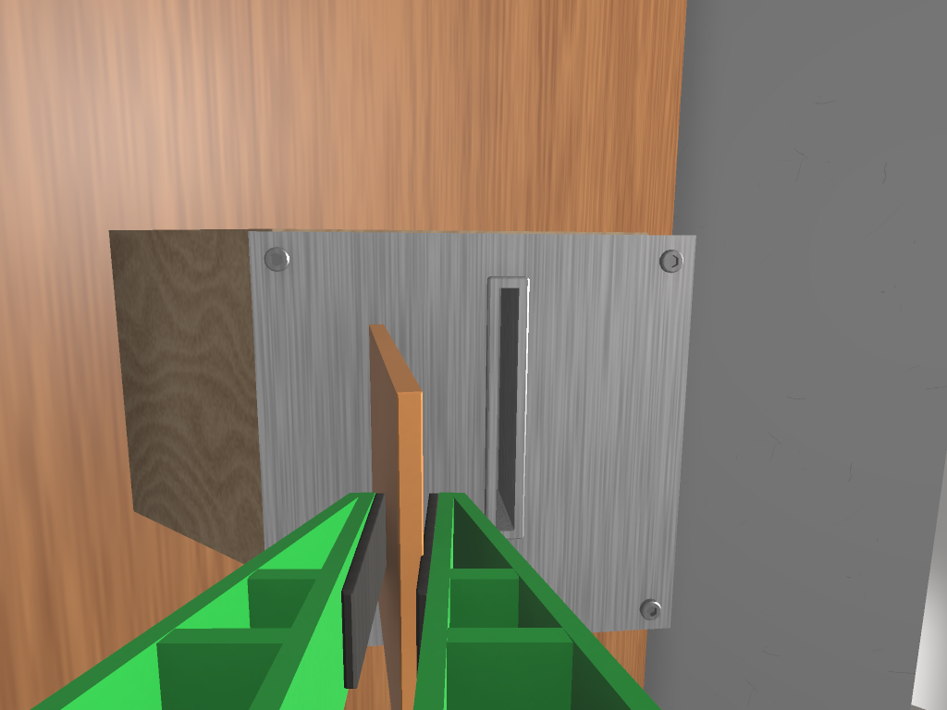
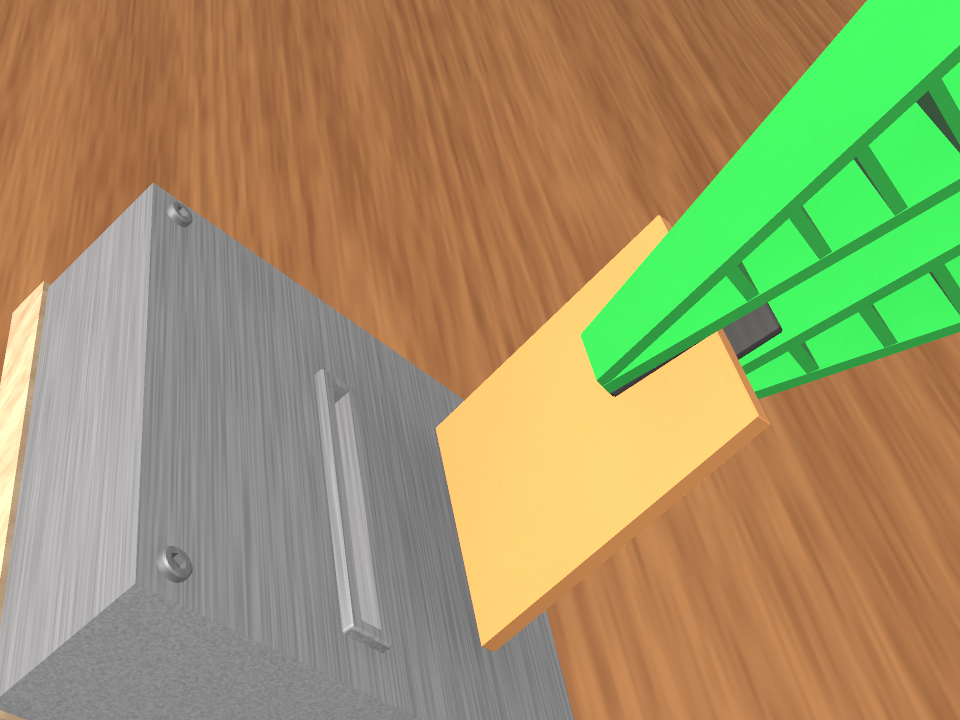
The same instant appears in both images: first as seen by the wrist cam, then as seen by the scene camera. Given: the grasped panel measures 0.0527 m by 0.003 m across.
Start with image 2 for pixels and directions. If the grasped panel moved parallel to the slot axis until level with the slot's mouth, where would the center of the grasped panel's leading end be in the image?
(460, 532)

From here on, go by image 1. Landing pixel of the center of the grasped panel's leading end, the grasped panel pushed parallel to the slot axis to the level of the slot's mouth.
(378, 447)

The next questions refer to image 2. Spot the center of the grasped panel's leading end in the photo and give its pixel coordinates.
(462, 531)

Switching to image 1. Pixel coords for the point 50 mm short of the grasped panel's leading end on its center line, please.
(402, 561)

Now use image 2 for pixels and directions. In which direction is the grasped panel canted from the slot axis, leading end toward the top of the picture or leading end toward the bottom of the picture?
Down

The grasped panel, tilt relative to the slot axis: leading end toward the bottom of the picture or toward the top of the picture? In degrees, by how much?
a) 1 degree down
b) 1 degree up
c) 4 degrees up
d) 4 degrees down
d

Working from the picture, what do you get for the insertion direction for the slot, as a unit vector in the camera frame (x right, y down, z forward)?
[-0.73, 0.59, 0.34]

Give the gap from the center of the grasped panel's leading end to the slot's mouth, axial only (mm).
0.3 mm

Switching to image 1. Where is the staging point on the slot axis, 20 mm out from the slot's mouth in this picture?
(524, 441)

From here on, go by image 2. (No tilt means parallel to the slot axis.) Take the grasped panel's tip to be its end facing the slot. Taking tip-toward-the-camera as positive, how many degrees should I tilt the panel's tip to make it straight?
4 degrees

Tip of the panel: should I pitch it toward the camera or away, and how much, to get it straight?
Toward, 4°

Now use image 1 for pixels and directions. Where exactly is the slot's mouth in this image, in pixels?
(507, 413)

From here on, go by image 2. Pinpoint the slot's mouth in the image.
(354, 494)

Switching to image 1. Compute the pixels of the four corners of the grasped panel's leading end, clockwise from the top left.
(368, 324), (383, 324), (387, 562), (373, 563)

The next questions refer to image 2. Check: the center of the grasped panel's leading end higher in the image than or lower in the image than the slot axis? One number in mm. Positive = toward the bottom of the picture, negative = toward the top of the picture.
16.4

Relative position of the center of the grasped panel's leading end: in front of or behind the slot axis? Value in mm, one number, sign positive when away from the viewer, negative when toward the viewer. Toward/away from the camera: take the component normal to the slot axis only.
23.1

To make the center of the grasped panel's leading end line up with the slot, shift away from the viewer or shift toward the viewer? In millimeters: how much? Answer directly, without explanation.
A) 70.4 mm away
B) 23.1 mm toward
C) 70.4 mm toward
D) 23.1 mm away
B

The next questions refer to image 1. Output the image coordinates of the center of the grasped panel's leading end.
(378, 447)

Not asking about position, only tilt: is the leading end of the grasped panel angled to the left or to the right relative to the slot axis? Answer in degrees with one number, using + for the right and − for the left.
-5

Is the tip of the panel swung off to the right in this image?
No.

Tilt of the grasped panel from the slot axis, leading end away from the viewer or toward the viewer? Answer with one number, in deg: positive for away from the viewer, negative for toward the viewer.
-1

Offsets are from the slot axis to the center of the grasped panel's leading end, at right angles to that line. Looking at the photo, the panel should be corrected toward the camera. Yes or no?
Yes

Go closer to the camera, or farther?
Closer.
